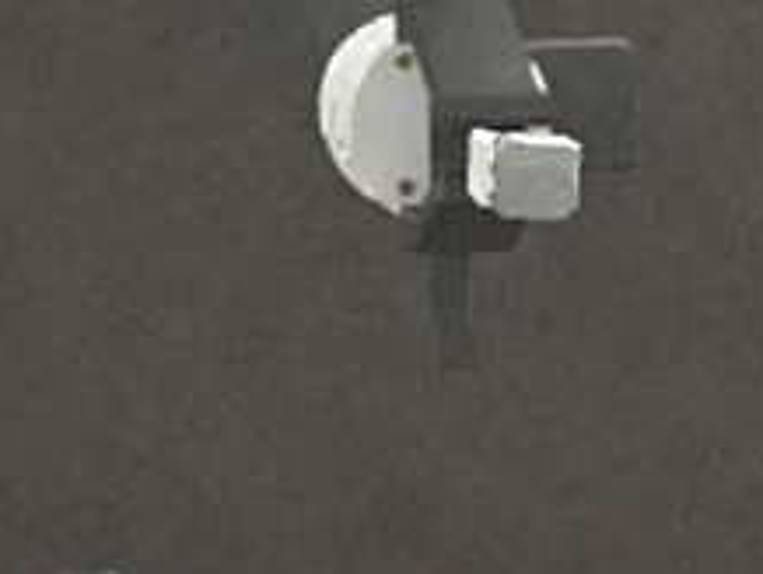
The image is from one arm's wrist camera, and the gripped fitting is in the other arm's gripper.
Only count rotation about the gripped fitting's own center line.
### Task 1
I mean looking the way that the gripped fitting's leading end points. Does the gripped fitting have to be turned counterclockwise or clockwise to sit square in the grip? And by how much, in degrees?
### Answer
clockwise, 4 degrees
